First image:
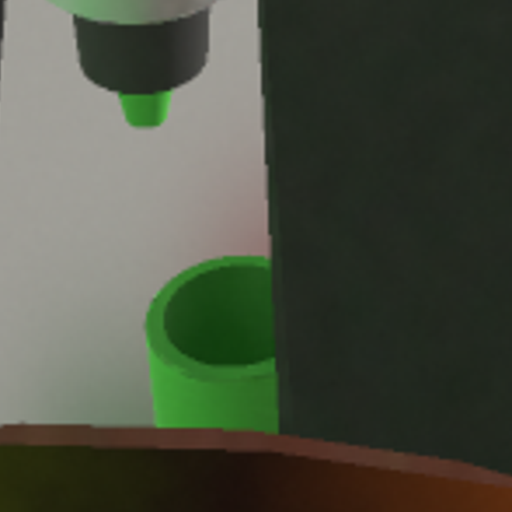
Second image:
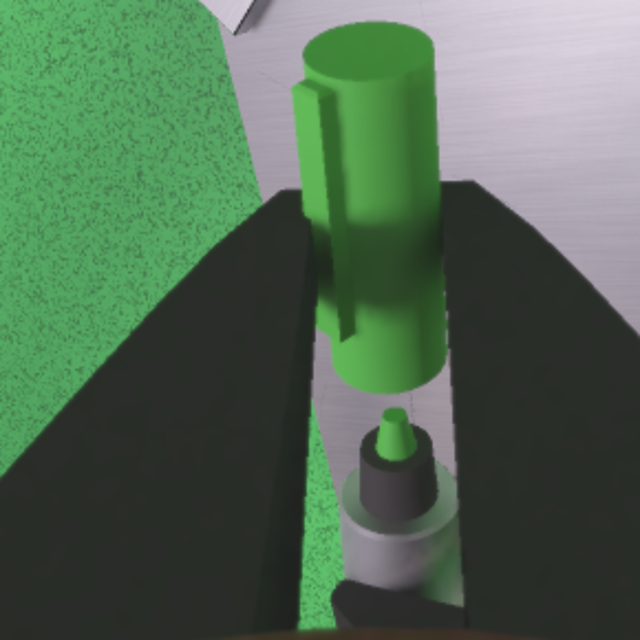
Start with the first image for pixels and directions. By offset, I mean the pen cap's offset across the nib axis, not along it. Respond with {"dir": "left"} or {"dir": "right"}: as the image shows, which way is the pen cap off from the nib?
{"dir": "right"}
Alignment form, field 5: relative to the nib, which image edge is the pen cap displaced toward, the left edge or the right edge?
Right edge
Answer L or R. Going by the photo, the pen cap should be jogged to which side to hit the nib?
L
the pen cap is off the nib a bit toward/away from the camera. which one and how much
toward, 4.4 mm
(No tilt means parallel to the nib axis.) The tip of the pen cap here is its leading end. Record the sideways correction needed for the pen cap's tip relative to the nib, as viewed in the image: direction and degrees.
Right, 3.1°
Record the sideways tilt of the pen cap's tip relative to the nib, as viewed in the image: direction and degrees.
Left, 3.1°
